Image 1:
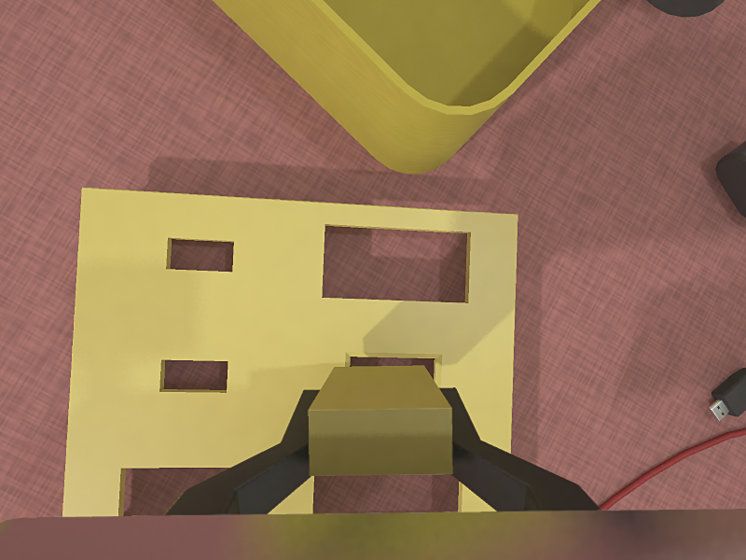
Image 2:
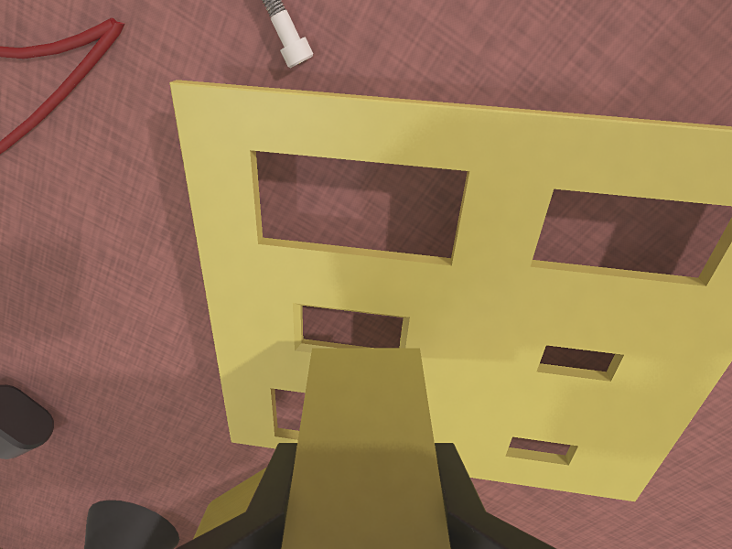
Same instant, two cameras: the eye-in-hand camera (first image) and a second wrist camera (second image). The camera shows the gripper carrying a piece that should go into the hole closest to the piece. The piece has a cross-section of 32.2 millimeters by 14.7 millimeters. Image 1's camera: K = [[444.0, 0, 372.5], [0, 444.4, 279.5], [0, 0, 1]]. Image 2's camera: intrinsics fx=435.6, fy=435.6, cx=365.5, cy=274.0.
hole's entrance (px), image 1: [393, 379]
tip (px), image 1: [379, 386]
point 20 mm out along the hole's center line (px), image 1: [402, 391]
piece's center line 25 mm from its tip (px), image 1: [379, 403]
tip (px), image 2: [366, 365]
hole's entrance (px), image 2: [349, 334]
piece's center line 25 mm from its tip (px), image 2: [366, 434]
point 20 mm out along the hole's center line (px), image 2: [339, 378]
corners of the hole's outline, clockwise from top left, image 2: [298, 308], [402, 321], [397, 359], [300, 347]
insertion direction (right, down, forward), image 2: [0.12, -0.53, 0.84]
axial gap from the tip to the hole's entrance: 13.2 mm
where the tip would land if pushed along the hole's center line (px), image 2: [370, 337]
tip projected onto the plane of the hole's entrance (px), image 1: [375, 379]

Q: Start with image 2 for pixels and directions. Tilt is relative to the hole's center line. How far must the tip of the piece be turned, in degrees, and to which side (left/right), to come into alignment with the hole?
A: 7 degrees, right

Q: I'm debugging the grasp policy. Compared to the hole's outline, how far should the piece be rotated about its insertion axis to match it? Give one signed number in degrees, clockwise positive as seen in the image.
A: 3°

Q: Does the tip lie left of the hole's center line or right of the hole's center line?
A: right

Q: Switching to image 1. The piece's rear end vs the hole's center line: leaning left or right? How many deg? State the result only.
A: left, 7 deg

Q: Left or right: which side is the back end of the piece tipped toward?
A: Left

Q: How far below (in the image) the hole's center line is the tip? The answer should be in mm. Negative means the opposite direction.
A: -0.4
